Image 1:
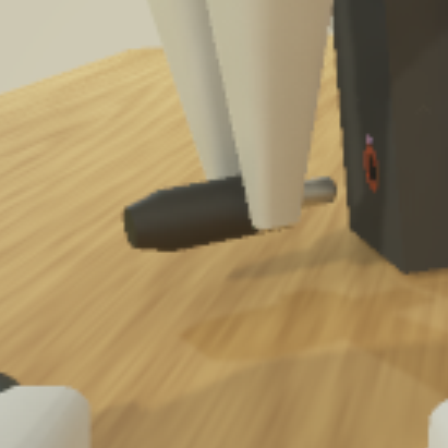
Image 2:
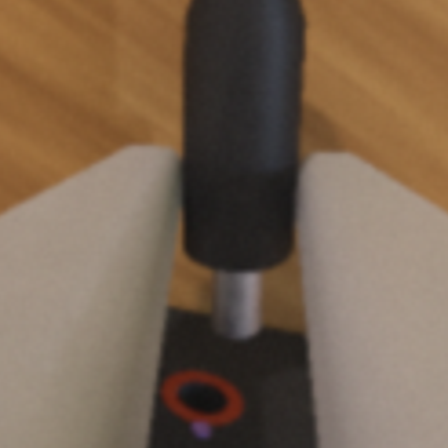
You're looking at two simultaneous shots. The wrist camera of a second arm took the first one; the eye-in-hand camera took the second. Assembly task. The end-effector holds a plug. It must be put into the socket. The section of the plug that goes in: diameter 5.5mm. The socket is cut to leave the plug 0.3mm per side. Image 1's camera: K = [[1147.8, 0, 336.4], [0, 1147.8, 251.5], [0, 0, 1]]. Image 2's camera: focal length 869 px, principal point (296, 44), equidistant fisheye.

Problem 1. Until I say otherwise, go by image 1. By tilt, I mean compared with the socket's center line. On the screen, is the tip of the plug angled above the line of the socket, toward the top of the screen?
Yes

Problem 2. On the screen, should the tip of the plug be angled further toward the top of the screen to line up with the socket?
No

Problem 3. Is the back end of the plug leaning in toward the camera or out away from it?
toward

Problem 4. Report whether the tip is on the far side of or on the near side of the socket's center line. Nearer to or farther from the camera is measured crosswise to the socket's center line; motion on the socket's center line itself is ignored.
far side
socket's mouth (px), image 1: (371, 167)
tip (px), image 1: (333, 188)
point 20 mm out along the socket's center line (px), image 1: (274, 180)
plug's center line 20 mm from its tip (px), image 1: (242, 206)
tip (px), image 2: (235, 330)
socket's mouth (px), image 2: (202, 397)
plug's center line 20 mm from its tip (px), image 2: (240, 168)
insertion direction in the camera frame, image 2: [-0.26, 0.94, 0.24]
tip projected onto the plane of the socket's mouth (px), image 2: (220, 382)
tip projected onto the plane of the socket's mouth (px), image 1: (370, 183)
